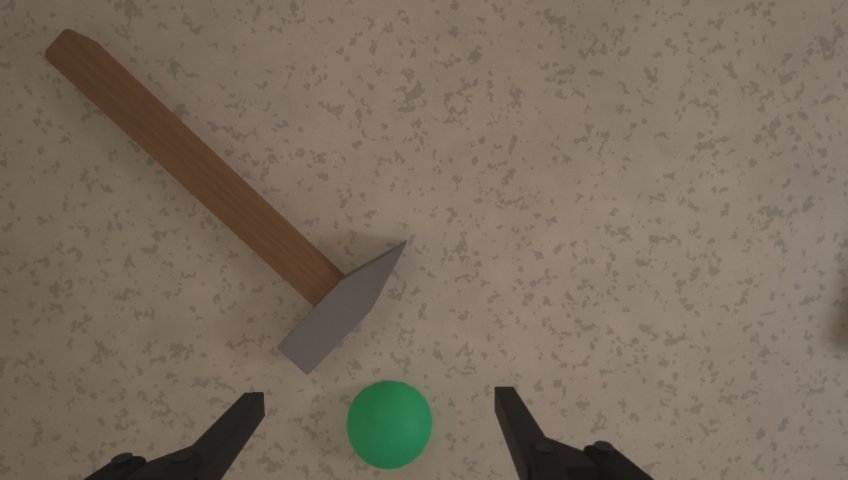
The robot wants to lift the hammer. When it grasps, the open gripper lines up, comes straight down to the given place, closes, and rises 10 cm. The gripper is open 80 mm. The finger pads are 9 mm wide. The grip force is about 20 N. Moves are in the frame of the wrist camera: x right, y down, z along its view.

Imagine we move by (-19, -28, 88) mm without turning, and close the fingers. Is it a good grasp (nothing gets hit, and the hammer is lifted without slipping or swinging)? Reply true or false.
true
